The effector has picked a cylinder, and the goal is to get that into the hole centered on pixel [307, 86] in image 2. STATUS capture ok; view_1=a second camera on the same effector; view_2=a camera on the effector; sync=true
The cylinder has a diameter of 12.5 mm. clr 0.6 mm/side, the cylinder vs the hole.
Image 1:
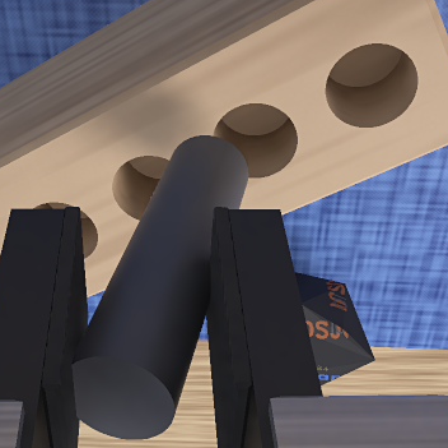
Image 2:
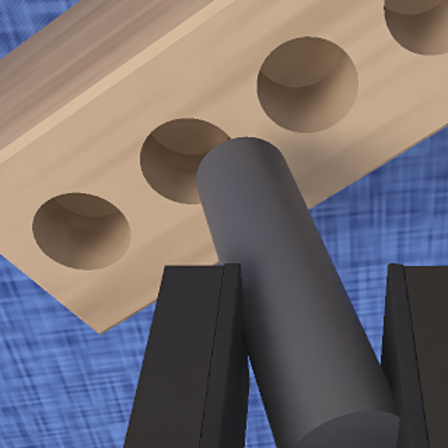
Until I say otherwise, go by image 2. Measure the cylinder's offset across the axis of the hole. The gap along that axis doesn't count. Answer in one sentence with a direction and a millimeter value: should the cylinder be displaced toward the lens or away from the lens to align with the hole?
It should be displaced 8.0 mm toward the lens.
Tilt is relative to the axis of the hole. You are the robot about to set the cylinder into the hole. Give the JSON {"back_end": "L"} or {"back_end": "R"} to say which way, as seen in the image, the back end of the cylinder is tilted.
{"back_end": "R"}
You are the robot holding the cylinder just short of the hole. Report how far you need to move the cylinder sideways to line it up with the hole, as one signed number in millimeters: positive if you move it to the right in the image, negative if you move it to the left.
+10.6 mm
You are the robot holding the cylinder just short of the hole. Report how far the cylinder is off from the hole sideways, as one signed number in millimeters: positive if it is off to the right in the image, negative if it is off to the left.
-10.6 mm
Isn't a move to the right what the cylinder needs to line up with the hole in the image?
Yes
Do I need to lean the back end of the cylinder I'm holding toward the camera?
Yes.
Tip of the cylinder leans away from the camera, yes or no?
No
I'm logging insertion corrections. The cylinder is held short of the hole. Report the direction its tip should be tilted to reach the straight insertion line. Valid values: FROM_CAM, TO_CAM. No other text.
FROM_CAM
